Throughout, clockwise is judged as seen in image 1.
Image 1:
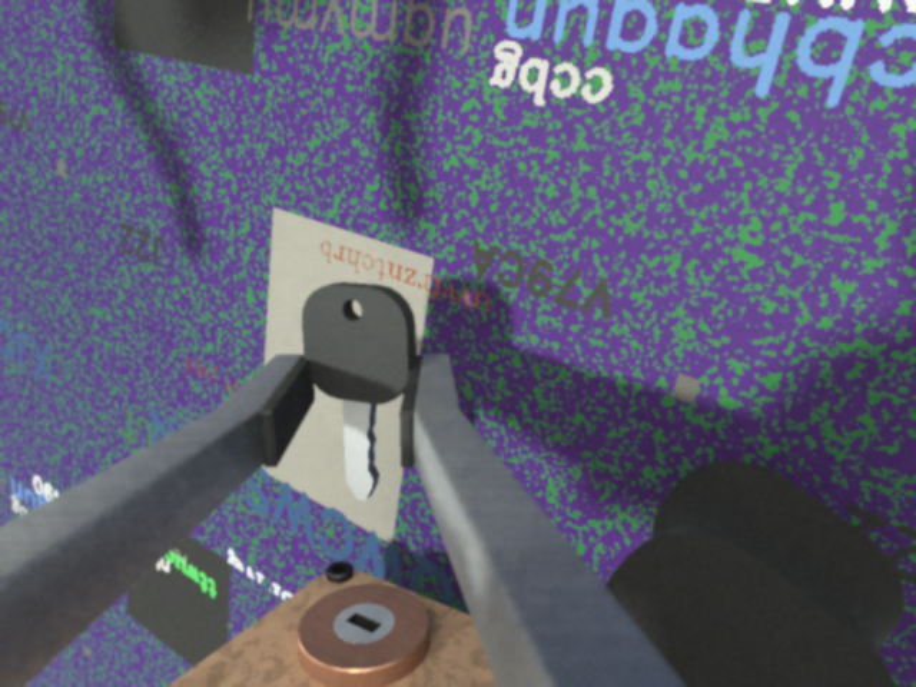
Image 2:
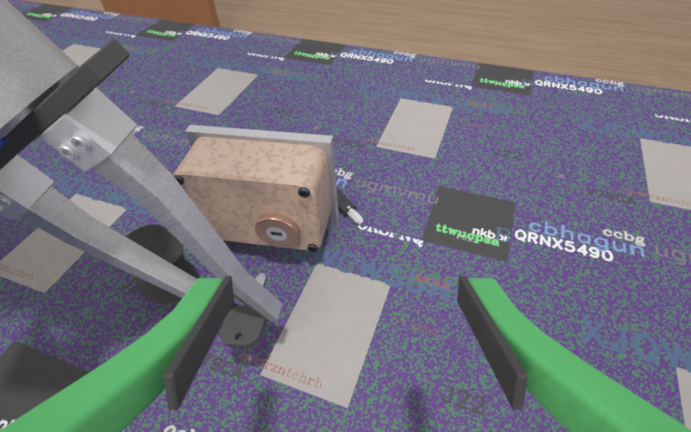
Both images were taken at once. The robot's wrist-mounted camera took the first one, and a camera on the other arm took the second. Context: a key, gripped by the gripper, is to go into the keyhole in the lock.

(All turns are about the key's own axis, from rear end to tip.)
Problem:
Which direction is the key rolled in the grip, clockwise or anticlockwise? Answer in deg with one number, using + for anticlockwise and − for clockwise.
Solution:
-22

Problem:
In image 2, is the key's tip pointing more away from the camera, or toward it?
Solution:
Away
